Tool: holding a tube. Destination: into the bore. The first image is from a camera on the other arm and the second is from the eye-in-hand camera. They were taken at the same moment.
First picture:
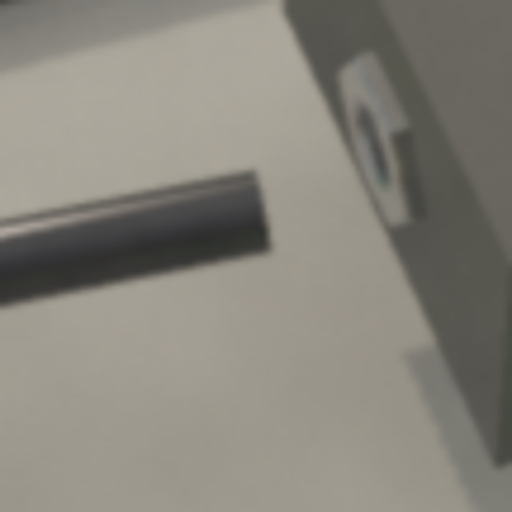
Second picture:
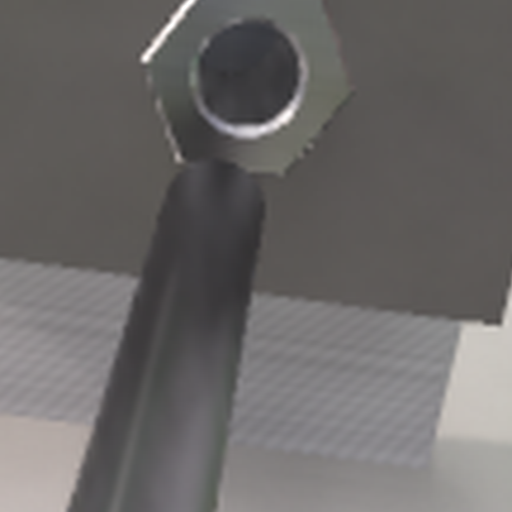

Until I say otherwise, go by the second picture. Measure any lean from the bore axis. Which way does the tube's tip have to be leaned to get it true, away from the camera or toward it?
Toward
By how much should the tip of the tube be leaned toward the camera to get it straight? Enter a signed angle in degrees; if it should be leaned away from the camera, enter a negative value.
3°
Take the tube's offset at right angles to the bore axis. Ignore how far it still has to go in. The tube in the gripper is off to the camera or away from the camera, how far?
Away from the camera, 7.4 mm.
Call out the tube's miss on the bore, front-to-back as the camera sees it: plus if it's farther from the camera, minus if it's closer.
+7.4 mm
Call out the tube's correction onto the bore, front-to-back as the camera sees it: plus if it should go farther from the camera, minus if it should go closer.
-7.4 mm
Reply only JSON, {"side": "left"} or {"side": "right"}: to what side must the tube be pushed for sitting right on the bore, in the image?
{"side": "right"}
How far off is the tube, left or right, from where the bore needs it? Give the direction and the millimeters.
6.2 mm left
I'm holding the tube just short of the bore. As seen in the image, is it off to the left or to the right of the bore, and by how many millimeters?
To the left, 6.2 mm
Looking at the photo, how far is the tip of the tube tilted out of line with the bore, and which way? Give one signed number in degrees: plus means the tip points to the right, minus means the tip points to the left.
7°
